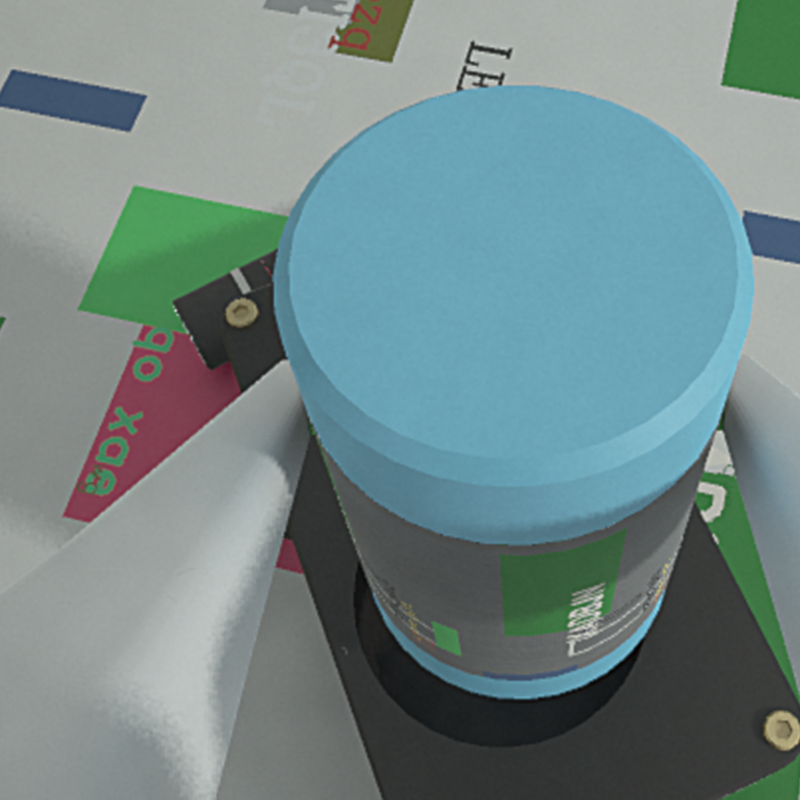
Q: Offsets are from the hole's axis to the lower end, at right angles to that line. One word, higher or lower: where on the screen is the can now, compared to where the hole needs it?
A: higher
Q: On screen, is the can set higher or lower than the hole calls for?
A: higher
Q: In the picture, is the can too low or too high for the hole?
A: It's too high in the picture.
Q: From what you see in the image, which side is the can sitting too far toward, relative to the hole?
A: The right
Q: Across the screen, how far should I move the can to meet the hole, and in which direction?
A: 3.2 mm to the left
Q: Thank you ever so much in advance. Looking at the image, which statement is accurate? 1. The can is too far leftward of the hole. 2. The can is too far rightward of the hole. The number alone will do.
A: 2
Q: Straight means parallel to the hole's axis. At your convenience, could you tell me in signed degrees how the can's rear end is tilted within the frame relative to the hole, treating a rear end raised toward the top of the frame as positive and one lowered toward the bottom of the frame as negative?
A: +5°
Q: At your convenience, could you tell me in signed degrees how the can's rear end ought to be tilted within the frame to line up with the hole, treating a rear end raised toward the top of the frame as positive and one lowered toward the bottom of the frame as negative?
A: -5°
